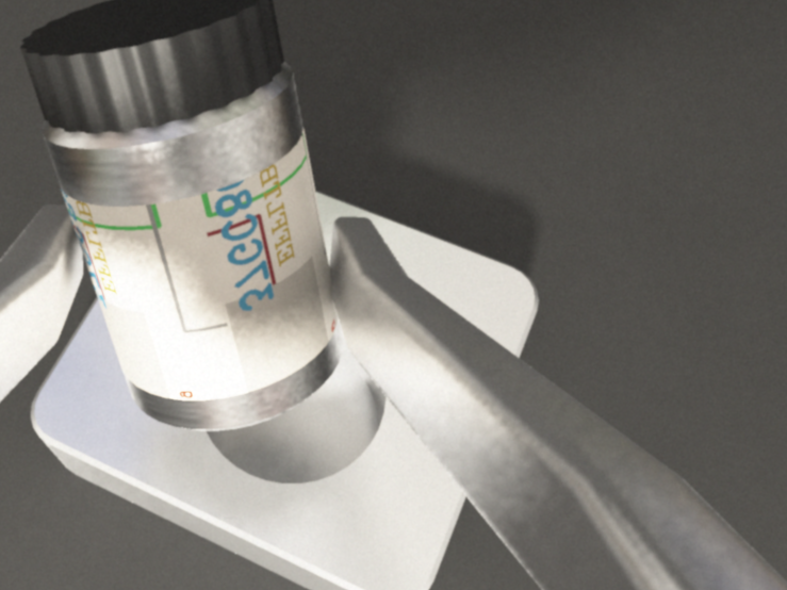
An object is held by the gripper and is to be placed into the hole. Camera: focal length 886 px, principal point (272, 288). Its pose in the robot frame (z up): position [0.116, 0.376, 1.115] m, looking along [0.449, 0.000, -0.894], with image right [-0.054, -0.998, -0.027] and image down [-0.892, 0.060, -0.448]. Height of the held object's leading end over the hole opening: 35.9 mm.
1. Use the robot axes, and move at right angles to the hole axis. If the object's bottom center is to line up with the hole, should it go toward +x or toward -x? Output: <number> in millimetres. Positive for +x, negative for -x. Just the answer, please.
7.4

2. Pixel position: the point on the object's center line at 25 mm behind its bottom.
(209, 258)

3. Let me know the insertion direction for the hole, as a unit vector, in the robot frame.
[0.00, 0.00, -1.00]

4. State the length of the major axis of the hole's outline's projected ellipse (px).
188

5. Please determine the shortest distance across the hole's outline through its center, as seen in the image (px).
177

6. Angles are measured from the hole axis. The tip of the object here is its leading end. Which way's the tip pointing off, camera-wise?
Toward the camera.

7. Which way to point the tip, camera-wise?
Away from the camera.

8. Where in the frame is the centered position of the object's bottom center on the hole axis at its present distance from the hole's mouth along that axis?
(290, 329)

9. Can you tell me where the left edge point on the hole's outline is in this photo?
(197, 399)

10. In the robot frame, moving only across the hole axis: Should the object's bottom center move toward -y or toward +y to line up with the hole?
-y

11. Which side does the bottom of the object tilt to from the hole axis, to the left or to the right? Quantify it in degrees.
6.9 degrees right

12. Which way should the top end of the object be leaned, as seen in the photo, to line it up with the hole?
Right

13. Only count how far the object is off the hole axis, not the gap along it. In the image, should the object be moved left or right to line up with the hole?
Right

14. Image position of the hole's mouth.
(291, 390)

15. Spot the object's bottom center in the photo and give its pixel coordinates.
(237, 366)

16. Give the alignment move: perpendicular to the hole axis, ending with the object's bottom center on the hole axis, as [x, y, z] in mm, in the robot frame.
[7.4, -11.0, 0.0]

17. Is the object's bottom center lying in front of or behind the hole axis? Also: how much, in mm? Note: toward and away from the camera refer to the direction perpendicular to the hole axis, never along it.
7.0 mm in front

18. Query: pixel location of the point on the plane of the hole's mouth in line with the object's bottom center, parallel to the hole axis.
(247, 422)

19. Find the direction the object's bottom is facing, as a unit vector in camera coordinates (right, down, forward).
[0.19, 0.85, 0.49]

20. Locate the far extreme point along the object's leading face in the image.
(242, 314)
